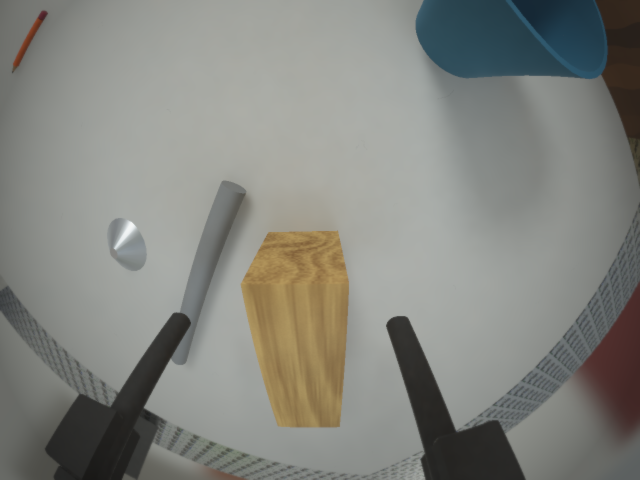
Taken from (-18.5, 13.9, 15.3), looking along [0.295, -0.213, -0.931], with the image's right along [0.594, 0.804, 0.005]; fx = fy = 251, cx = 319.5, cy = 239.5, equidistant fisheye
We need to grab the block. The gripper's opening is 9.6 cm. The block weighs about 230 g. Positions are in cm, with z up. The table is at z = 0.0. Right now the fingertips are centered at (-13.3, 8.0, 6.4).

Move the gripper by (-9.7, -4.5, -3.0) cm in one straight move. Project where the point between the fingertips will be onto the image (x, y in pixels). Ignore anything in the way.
(133, 208)

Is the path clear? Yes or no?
No
